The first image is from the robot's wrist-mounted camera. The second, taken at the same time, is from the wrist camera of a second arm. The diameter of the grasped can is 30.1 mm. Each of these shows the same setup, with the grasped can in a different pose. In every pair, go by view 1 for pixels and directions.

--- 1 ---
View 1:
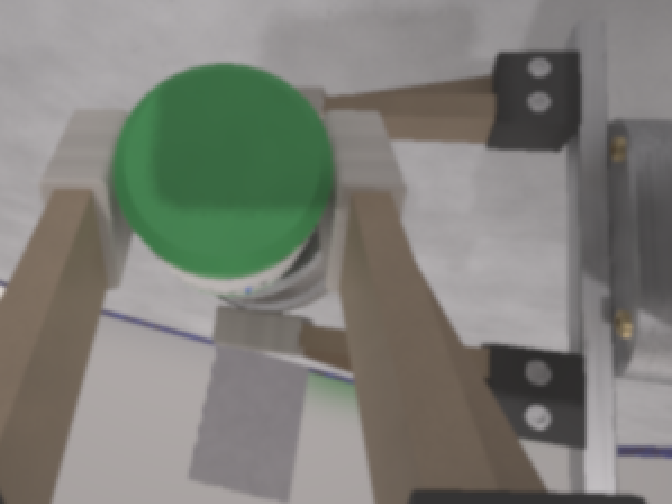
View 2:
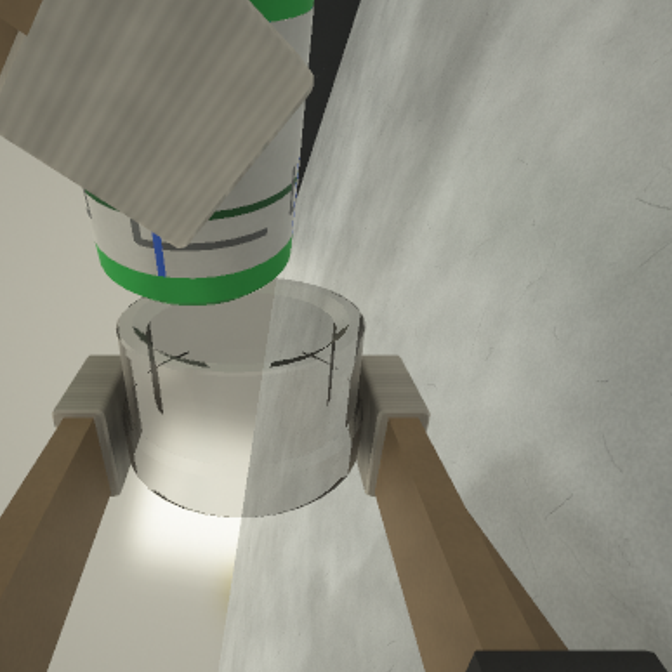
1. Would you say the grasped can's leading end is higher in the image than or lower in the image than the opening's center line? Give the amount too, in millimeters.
7.0 mm lower
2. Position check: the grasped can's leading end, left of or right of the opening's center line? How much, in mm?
0.1 mm right

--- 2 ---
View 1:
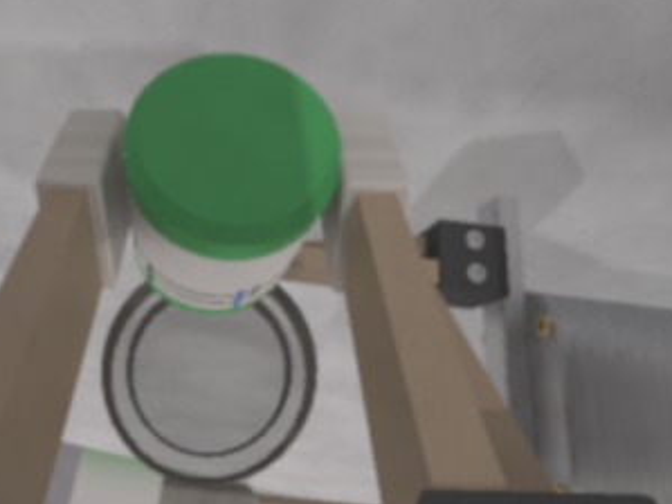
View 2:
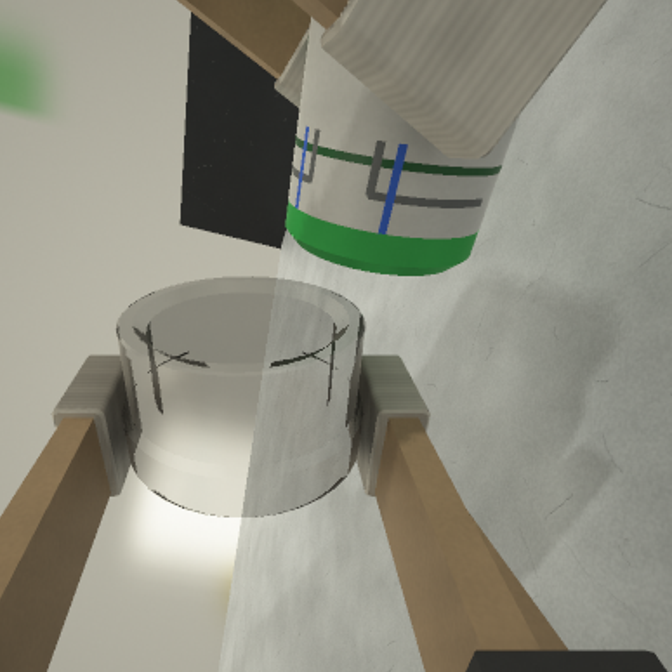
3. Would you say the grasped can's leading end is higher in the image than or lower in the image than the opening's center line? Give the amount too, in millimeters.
22.4 mm higher
